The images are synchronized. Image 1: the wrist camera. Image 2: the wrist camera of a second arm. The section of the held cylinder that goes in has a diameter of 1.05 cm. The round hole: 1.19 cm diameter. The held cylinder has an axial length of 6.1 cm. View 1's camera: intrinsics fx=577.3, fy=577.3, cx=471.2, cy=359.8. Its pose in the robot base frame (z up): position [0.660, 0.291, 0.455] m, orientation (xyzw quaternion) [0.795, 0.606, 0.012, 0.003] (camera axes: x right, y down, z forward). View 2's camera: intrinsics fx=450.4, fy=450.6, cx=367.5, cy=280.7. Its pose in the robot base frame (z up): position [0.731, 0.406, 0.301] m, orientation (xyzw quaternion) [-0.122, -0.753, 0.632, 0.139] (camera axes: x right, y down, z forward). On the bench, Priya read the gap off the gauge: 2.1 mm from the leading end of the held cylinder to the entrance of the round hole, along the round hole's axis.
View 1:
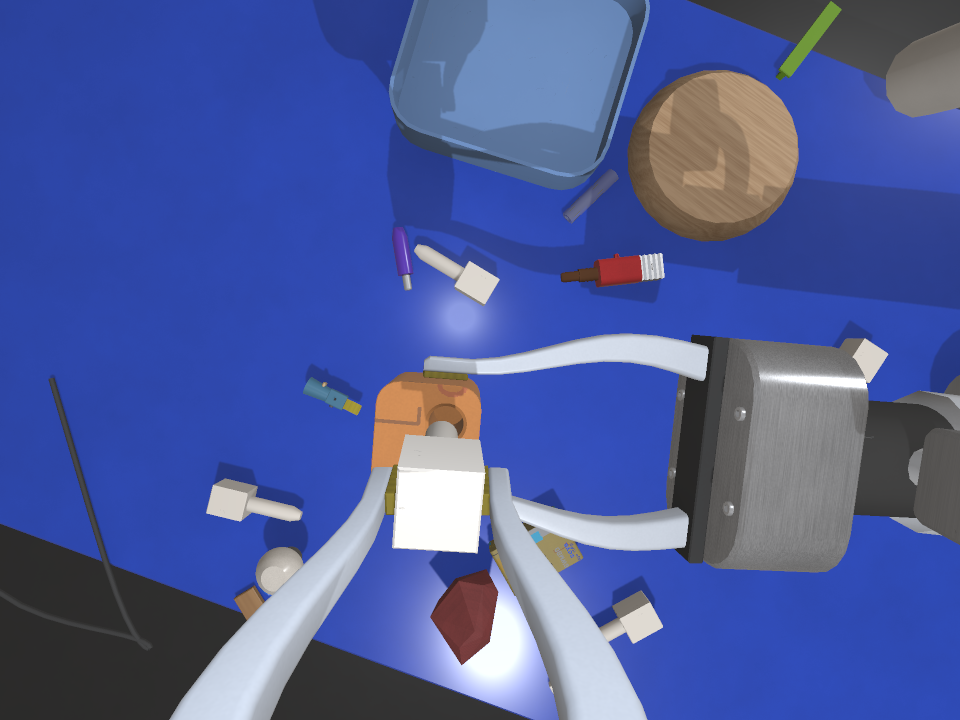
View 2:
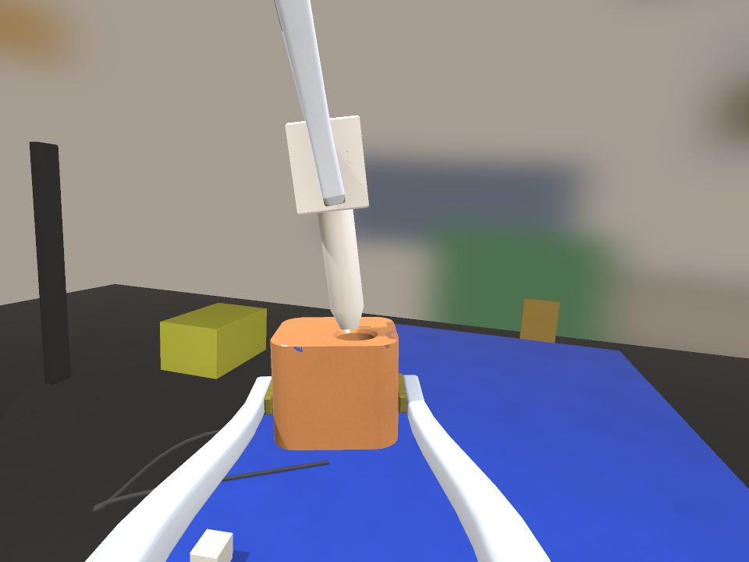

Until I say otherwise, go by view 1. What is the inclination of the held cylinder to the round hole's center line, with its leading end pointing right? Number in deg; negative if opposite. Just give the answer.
-2
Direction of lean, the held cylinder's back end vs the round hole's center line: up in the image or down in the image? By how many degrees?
6 degrees down
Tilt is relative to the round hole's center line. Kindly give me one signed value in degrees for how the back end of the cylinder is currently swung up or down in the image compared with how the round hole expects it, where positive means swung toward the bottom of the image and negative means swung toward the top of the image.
+6°
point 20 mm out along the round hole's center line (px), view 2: [354, 270]
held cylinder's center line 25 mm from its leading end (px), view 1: [440, 456]
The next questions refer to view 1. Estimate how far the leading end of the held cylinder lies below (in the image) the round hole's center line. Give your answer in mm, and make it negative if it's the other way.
2
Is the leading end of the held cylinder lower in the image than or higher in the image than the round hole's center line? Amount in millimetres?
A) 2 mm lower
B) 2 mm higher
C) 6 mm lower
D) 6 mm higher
A
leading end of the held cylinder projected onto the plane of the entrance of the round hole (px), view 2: [349, 333]
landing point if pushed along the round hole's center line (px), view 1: [442, 429]
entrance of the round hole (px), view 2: [355, 334]
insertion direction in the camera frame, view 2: [0.00, 0.99, 0.15]
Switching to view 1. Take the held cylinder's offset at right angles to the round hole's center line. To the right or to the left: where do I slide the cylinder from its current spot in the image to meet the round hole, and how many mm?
To the right, 1 mm
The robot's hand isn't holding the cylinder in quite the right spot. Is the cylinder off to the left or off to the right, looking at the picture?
It's off to the left.
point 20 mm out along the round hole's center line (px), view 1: [442, 436]
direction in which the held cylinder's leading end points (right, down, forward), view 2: [0.11, 0.97, 0.20]
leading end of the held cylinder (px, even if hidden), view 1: [441, 430]
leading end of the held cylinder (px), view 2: [349, 326]
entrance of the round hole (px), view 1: [445, 424]
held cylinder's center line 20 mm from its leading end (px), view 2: [341, 264]
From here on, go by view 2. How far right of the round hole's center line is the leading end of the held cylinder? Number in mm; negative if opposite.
-2
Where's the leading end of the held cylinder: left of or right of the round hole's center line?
left
